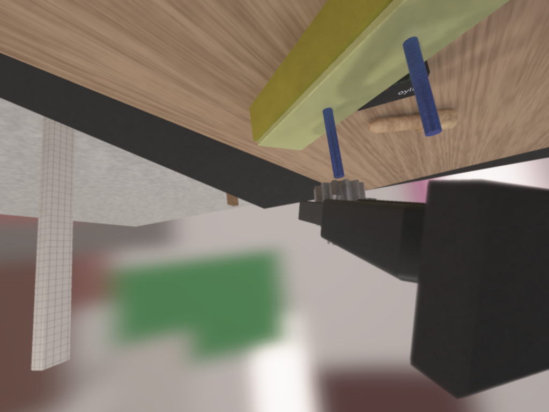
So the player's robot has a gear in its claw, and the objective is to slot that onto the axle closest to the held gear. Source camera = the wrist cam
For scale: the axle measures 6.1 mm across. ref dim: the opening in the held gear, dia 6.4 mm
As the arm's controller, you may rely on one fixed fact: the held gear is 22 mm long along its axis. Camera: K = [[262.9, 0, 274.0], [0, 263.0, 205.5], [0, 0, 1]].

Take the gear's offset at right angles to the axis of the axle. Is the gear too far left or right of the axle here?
left
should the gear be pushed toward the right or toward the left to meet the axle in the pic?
toward the right
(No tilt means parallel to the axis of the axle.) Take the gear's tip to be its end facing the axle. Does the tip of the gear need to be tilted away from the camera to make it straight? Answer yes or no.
no
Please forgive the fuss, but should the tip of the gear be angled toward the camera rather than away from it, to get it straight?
Yes
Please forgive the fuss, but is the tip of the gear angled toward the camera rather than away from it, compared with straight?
No
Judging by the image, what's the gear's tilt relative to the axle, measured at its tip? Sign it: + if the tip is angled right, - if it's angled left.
4°
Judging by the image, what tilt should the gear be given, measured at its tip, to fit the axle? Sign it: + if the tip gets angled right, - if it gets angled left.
-4°
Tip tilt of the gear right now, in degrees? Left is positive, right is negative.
-4°
